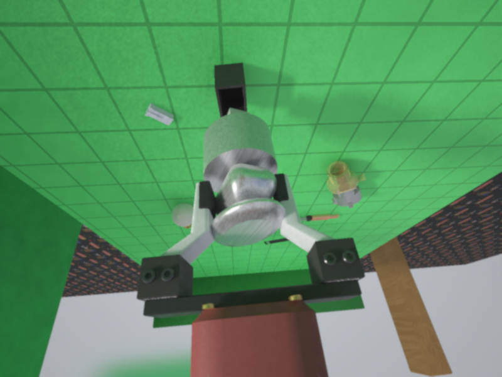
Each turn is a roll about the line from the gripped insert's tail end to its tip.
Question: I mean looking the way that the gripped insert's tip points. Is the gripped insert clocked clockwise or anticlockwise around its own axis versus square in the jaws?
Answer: clockwise
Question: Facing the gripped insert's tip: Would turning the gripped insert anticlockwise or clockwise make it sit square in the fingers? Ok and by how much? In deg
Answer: clockwise, 24°
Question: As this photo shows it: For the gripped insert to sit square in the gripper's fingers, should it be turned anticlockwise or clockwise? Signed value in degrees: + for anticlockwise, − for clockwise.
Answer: +24
